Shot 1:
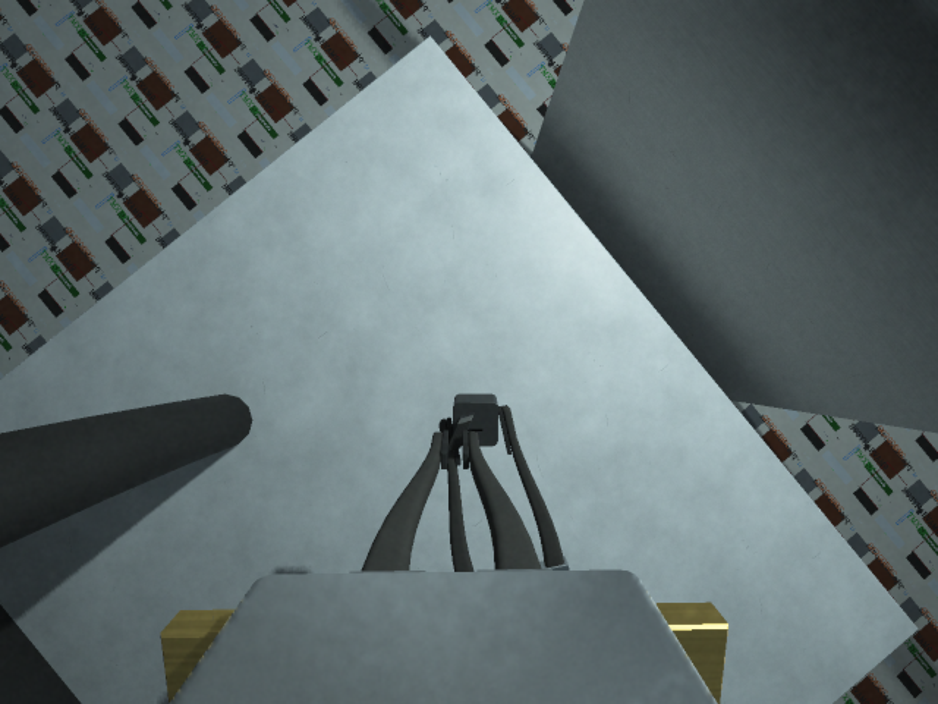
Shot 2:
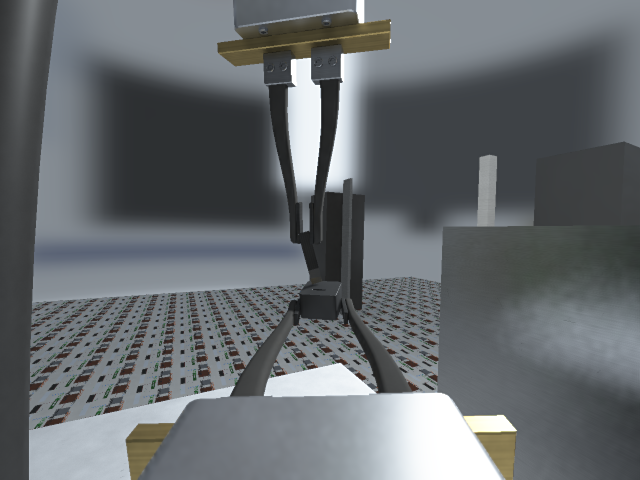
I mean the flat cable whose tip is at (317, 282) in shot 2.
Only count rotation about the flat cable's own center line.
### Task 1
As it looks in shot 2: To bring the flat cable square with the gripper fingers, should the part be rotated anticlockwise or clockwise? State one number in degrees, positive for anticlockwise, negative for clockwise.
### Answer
-23
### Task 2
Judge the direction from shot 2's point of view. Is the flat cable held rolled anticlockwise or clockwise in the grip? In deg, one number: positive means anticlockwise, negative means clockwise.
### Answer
+23
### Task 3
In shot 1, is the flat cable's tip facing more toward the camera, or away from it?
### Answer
away
